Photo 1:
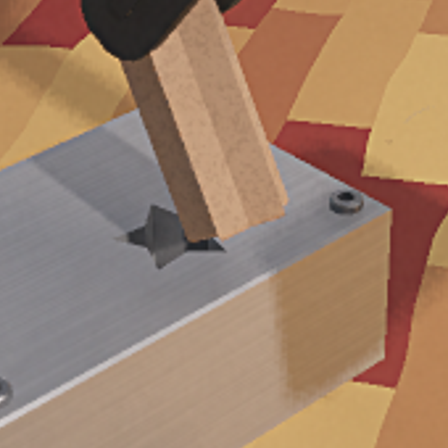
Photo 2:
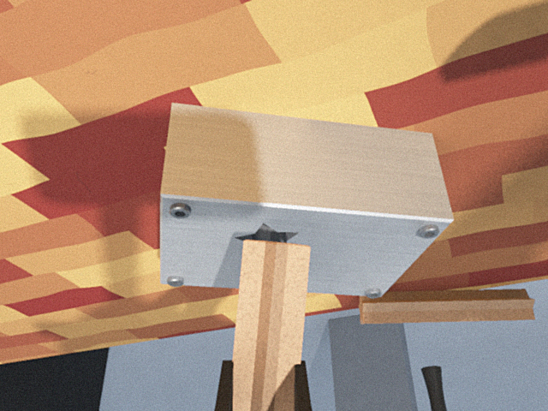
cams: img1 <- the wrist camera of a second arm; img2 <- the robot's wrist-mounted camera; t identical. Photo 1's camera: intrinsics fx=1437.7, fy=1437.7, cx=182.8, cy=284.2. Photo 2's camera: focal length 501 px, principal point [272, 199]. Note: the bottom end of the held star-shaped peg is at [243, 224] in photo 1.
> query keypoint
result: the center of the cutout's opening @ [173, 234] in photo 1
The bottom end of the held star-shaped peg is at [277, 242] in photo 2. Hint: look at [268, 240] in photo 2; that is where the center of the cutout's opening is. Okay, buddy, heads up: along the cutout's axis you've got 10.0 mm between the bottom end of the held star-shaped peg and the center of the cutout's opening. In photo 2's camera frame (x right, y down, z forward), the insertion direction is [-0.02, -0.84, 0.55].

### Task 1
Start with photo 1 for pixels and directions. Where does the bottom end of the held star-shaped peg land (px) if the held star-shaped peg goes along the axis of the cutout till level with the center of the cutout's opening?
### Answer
[244, 275]
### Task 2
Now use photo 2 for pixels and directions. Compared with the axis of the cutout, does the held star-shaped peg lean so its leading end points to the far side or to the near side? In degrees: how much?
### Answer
near side, 29 degrees
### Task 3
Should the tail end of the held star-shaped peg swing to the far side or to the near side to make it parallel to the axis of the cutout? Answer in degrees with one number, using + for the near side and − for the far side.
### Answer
29
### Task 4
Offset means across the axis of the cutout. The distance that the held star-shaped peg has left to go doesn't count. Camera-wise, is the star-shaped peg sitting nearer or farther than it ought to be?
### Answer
nearer
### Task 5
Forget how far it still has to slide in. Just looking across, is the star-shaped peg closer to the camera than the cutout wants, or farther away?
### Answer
closer
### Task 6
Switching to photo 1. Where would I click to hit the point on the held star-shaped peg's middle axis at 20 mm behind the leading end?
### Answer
[199, 105]
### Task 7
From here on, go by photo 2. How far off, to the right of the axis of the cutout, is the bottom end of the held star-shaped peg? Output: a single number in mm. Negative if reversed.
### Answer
2.7
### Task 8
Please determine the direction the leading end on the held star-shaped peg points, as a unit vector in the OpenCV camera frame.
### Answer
[0.09, -0.99, 0.07]
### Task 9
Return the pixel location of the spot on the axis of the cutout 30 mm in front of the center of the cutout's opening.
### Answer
[269, 336]
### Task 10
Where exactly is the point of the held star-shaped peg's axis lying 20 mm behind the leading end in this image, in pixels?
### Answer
[270, 317]
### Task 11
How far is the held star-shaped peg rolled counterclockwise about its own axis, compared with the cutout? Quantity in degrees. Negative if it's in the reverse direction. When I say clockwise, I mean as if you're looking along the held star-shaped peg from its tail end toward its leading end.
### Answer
-6
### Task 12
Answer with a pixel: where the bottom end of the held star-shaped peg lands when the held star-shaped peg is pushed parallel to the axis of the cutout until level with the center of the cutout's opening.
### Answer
[276, 210]
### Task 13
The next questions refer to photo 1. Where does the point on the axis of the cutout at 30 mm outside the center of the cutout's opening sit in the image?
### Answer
[164, 76]
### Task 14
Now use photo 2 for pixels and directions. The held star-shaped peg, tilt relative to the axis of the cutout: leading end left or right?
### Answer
right
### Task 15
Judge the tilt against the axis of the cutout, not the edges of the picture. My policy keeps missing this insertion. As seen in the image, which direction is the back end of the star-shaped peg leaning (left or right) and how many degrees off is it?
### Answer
Left, 6 degrees
